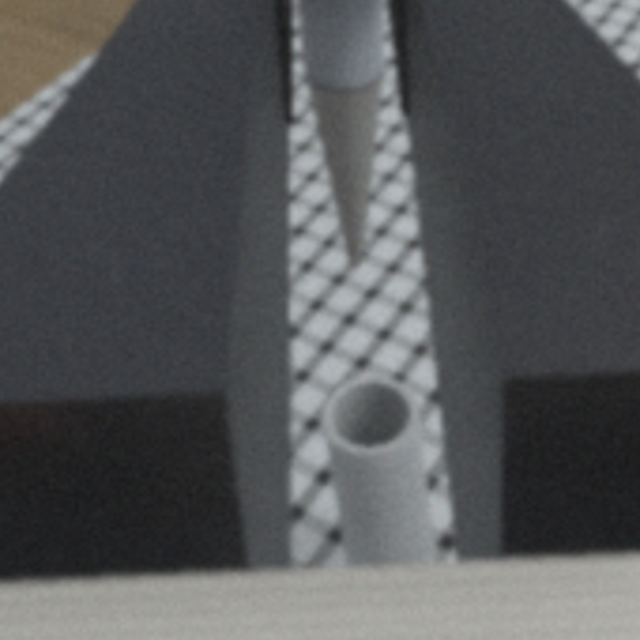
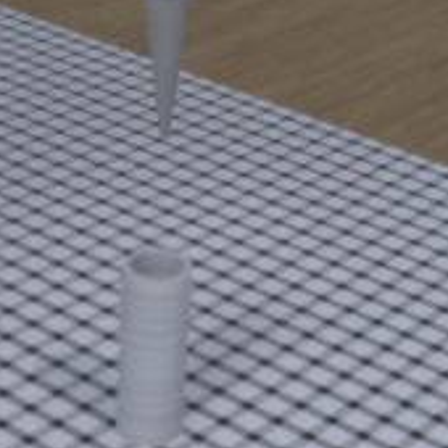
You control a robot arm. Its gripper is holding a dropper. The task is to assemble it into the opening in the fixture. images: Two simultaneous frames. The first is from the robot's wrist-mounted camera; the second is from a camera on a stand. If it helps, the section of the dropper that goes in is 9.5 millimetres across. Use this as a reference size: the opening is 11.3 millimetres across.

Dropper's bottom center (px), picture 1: (355, 261)
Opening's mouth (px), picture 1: (370, 413)
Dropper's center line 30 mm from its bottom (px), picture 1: (344, 74)
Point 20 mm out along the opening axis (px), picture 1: (356, 309)
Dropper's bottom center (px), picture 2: (164, 134)
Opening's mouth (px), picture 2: (157, 264)
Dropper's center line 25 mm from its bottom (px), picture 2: (167, 16)
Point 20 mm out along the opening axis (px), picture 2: (162, 172)
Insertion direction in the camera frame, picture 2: [-0.06, 0.97, 0.23]
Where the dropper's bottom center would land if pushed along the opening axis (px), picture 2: (157, 266)
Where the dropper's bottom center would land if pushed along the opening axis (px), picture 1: (376, 412)
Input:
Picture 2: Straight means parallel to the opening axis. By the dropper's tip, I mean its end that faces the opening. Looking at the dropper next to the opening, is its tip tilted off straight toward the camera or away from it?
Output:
Its tip is tilted off away from the camera.
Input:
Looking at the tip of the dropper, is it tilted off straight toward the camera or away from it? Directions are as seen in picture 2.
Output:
Away
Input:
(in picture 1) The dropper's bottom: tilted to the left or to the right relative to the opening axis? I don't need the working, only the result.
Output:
Left
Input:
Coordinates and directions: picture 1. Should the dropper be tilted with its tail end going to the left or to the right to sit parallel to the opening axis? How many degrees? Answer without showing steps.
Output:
Left, 3.3 deg
